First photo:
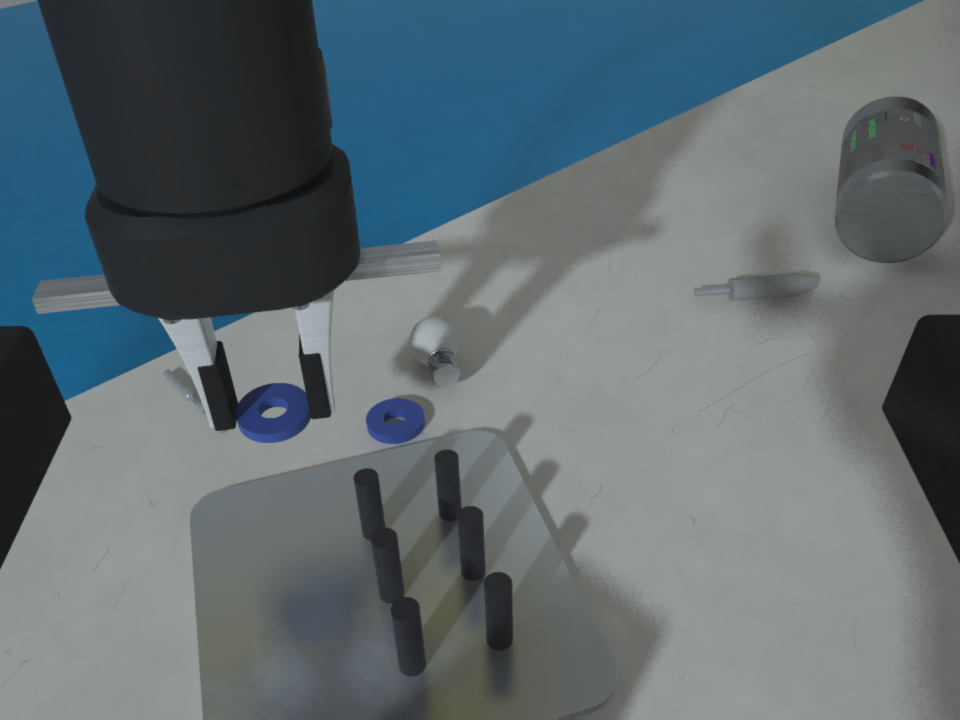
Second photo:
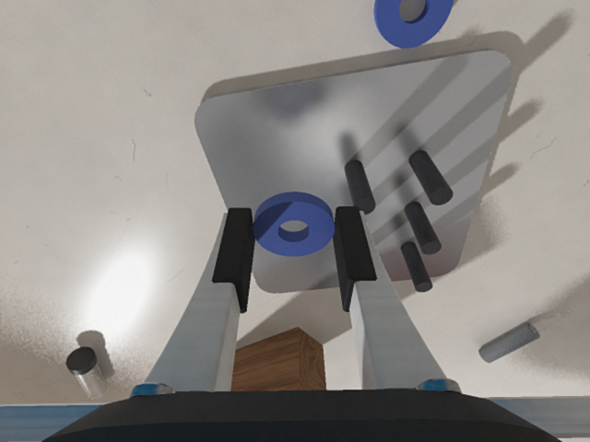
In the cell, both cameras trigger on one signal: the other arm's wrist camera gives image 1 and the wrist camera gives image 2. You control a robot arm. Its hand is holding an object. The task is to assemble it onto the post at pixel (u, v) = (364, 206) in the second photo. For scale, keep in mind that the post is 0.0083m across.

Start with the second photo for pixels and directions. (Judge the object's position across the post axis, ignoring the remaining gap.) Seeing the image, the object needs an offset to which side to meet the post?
The right
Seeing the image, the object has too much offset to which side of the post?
The left
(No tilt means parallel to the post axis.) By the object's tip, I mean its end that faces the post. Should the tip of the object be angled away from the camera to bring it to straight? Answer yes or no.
yes
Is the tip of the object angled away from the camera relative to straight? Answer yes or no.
no
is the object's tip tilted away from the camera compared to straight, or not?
no
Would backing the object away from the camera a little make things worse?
No
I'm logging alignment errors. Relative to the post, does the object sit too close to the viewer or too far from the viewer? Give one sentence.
It sits too close to the viewer.
